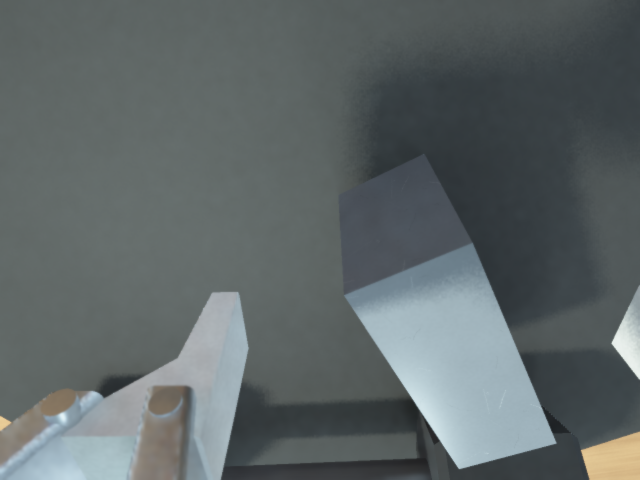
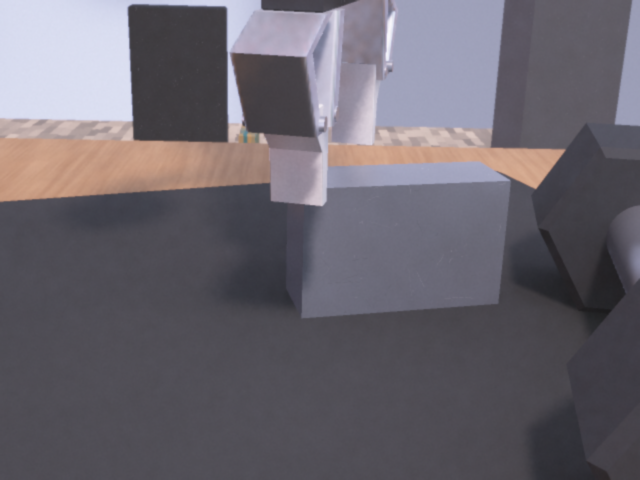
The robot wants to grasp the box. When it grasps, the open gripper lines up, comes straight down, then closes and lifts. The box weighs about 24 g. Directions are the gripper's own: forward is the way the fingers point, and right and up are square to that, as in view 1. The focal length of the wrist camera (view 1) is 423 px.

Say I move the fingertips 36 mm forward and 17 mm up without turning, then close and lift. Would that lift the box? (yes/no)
no

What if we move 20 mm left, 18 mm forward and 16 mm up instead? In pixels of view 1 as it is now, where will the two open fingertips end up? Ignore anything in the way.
(160, 213) and (509, 205)

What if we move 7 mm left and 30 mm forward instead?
(235, 244) and (529, 238)

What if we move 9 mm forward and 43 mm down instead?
(268, 412) and (549, 409)

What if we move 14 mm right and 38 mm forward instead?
(315, 227) and (595, 221)
